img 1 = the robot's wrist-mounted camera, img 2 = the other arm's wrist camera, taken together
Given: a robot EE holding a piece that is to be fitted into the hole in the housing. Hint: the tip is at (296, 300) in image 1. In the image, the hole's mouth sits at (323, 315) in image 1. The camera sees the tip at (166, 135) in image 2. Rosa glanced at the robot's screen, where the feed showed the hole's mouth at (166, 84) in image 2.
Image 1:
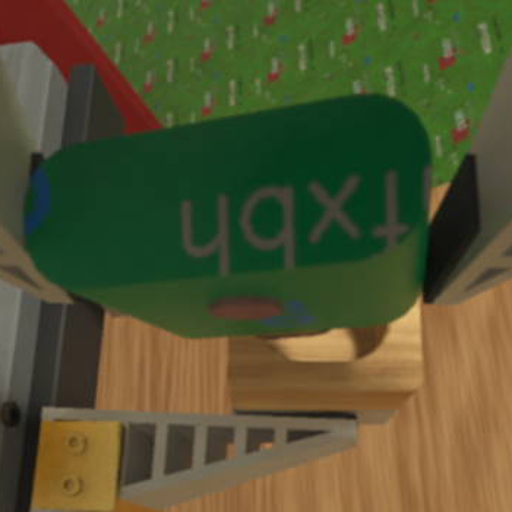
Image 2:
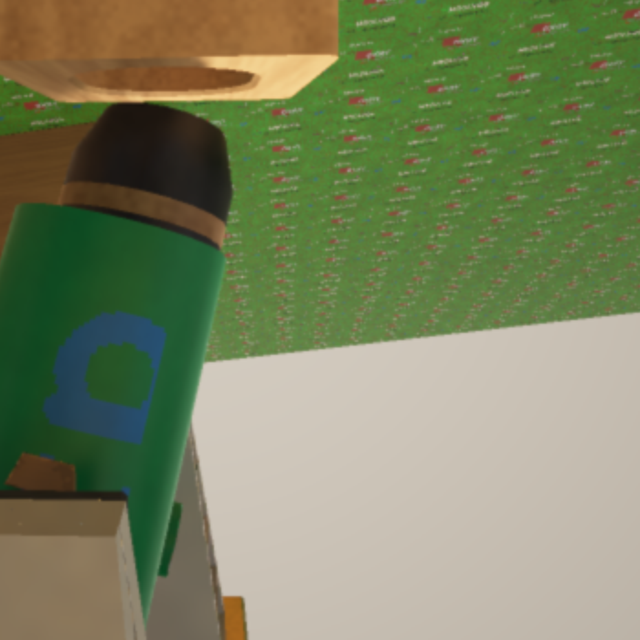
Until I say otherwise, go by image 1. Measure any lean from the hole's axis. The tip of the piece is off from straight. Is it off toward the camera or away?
away
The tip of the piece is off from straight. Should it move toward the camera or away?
toward
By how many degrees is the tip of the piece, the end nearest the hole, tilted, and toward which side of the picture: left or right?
12° to the right
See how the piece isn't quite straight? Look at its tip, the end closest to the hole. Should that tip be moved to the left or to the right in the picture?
Left
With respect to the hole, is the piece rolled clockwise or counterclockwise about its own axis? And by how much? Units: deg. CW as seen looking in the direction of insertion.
0°
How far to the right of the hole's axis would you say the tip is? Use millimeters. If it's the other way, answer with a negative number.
-5
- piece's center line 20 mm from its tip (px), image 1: (267, 268)
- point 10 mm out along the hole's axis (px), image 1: (331, 287)
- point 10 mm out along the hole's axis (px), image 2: (167, 190)
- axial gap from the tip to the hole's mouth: 5 mm
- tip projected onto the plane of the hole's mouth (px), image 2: (165, 77)
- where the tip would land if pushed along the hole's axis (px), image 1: (294, 314)
